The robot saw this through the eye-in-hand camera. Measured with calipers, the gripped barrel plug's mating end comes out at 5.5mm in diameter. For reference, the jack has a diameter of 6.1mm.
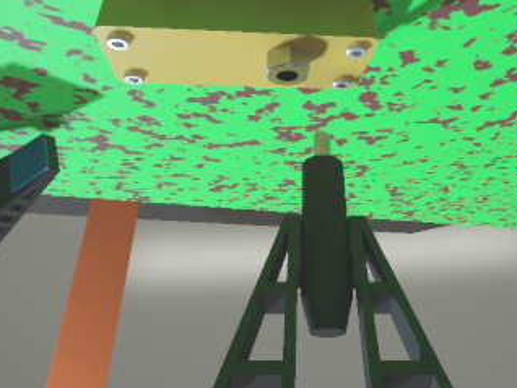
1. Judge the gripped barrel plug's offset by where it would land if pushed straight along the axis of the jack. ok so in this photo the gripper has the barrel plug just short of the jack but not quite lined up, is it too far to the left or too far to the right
too far to the right
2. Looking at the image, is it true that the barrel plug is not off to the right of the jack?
No
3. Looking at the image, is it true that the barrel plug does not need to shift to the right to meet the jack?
Yes
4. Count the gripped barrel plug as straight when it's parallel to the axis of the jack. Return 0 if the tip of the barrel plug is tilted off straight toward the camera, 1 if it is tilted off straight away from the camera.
1
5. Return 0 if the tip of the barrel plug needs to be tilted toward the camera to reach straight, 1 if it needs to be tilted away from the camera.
0
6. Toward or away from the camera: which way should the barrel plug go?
Toward the camera
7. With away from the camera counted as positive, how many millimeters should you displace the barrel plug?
-27.7 mm
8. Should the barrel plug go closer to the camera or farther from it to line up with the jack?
Closer
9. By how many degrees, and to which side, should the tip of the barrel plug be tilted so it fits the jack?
2° to the left
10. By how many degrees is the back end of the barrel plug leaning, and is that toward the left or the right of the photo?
2°, toward the left.
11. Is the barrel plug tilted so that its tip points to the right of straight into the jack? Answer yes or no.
yes
